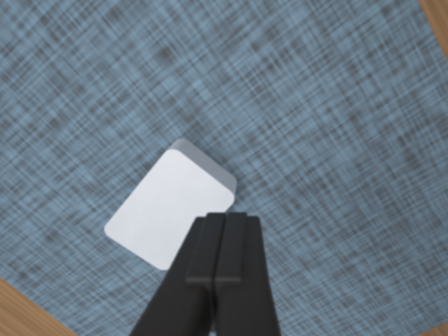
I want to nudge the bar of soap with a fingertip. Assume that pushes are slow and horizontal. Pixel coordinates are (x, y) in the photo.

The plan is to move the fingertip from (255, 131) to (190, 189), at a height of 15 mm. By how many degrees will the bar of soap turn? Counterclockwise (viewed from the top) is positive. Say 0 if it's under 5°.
0
